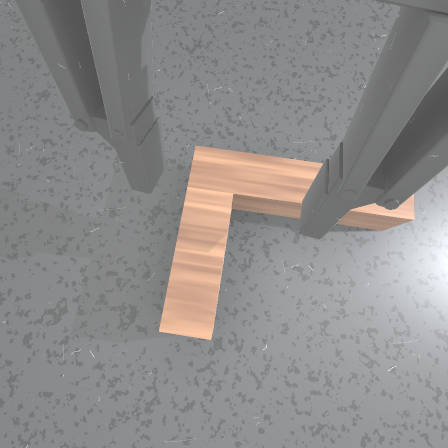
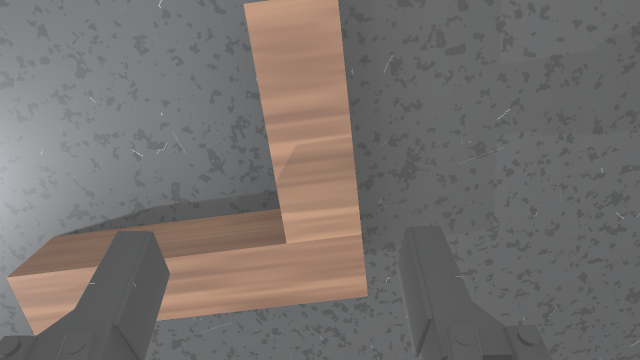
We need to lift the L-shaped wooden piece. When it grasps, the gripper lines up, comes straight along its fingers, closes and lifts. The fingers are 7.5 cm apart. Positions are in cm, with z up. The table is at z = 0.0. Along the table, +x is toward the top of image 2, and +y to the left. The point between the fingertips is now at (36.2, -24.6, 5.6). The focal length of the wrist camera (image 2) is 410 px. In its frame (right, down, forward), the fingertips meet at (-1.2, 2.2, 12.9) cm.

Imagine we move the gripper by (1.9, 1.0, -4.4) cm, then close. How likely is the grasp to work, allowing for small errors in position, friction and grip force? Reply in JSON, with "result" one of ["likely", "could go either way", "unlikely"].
{"result": "could go either way"}

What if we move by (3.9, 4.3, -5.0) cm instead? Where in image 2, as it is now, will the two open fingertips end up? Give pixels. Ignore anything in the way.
(78, 98) and (272, 96)

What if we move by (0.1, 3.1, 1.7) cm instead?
(28, 284) and (303, 279)

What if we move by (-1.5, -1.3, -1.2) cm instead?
(216, 271) and (427, 267)
